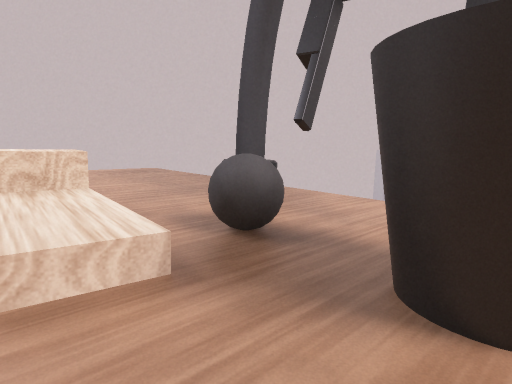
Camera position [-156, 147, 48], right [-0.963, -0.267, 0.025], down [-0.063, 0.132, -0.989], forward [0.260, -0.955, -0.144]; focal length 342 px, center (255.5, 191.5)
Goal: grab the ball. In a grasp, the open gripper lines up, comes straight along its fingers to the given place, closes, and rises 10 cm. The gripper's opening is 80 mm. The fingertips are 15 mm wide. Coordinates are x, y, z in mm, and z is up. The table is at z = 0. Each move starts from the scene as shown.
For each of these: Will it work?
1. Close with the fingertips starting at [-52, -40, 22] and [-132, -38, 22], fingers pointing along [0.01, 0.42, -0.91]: Yes.
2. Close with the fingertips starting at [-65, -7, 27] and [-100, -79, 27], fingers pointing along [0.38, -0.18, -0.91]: No.
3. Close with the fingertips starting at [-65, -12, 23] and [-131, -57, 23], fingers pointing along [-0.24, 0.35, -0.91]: Yes.
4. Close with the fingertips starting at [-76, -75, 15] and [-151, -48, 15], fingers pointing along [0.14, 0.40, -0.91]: No.
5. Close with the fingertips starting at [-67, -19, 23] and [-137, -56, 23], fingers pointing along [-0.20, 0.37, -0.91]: Yes.
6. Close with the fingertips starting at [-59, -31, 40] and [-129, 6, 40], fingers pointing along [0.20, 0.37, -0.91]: No.
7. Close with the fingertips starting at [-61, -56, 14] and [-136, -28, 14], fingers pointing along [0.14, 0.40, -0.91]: Yes.
